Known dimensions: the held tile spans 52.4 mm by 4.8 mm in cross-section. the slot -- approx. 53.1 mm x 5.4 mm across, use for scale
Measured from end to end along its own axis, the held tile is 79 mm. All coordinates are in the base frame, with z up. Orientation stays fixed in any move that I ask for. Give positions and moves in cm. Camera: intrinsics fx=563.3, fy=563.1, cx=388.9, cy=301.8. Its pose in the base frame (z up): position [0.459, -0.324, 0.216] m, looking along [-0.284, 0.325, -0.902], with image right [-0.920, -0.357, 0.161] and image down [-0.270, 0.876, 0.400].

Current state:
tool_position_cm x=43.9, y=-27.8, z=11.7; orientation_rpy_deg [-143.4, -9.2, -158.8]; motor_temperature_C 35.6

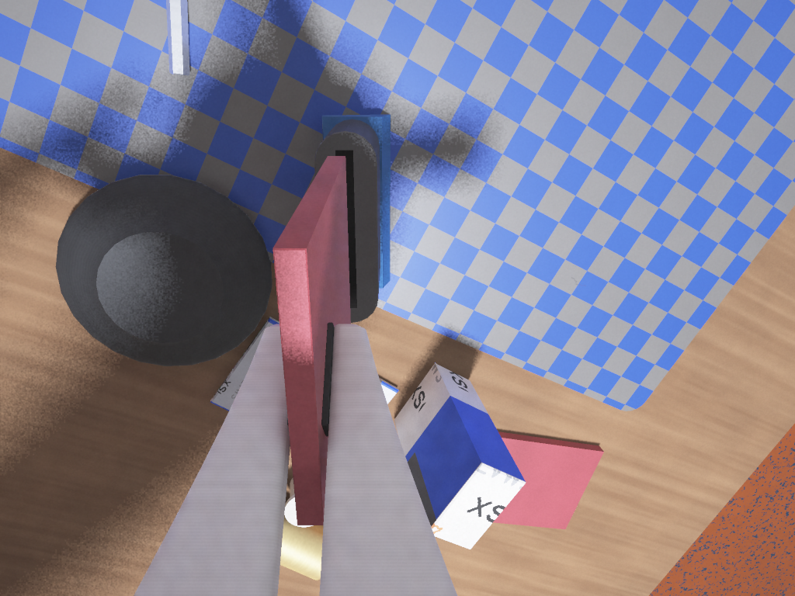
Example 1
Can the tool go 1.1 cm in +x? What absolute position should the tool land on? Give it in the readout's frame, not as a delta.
x=45.0, y=-27.8, z=11.7
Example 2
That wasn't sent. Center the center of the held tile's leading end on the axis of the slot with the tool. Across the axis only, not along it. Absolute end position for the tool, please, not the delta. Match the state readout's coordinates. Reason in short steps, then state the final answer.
Now at x=43.9, y=-27.8, z=11.7
Move by x=-0.1, y=0.2, z=0.0
x: 43.9 - 0.1 = 43.8
y: -27.8 + 0.2 = -27.6
z: 11.7 + 0.0 = 11.7
So: x=43.8, y=-27.6, z=11.7
